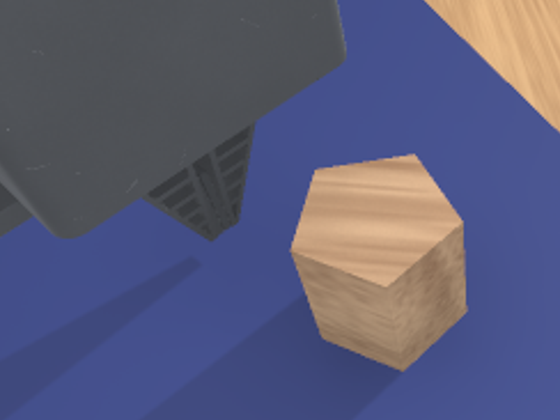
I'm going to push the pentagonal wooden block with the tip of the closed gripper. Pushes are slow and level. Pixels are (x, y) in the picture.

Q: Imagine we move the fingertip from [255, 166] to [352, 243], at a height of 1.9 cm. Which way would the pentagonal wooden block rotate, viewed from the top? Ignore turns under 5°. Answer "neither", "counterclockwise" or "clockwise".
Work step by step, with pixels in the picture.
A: In the picture, it goes mostly right.
The center of mass is at [383, 263]. Projected to the push's height, it's at [384, 269].
The push's line passes through the center of mass.
Pushing right, through the center of mass, slides it with almost no turn.
Answer: neither
